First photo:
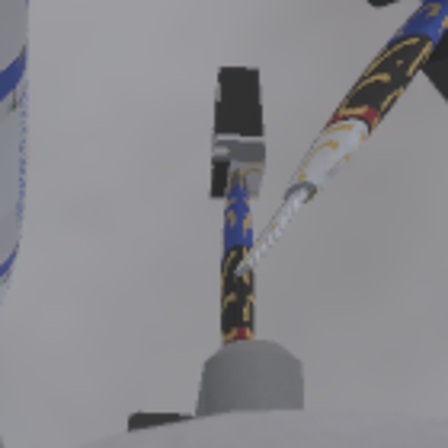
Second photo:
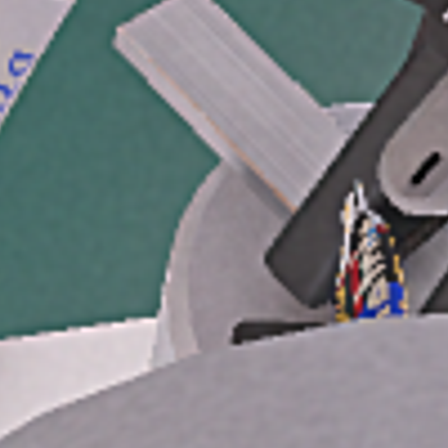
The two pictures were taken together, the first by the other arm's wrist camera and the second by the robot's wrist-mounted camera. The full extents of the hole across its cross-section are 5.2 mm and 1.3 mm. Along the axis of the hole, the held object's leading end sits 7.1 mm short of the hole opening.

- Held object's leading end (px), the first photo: [243, 270]
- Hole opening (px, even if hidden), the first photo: [259, 352]
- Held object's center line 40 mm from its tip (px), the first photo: [420, 31]
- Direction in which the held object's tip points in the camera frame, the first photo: [-0.60, 0.72, -0.35]
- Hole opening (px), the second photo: [425, 169]
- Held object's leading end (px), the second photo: [351, 199]
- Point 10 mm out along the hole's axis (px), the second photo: [393, 169]
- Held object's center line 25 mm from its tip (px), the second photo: [366, 294]
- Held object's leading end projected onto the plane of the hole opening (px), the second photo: [375, 198]
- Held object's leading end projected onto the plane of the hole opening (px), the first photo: [243, 331]

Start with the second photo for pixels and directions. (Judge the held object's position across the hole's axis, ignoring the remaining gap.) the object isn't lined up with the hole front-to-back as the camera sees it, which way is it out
back, away from the camera

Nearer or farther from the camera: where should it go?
nearer

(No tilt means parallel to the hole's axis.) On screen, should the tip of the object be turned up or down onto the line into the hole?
down

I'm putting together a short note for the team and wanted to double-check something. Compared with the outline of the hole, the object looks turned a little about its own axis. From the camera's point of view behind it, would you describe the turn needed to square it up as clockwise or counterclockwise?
Clockwise

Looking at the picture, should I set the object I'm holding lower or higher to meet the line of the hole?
higher

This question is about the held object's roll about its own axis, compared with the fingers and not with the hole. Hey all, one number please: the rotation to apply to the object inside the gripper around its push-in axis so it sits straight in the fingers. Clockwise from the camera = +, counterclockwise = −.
-16°

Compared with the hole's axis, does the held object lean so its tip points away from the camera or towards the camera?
Away

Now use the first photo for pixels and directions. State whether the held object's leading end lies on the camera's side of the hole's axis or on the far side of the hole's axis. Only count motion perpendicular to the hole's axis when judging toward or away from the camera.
Camera's side

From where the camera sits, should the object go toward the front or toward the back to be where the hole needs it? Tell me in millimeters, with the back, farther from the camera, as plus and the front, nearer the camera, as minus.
+7.0 mm
